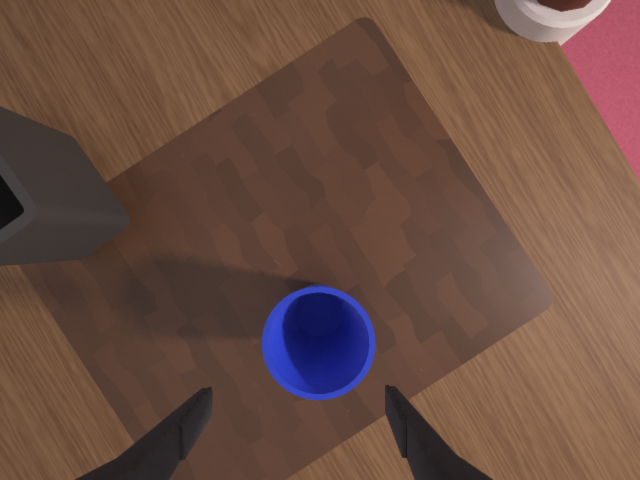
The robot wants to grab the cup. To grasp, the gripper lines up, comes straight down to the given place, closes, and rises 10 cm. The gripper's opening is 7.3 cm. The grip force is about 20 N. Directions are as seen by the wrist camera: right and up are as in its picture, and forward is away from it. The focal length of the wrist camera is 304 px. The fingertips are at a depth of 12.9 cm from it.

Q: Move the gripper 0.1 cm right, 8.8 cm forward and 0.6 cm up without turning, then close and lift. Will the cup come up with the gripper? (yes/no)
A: no

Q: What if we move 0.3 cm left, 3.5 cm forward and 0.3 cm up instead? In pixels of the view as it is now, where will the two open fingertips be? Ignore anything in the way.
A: (229, 361) and (365, 360)

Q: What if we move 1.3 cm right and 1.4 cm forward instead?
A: (250, 384) and (405, 383)

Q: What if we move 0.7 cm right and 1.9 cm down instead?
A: (228, 445) and (400, 443)

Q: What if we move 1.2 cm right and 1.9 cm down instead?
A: (240, 444) and (413, 443)
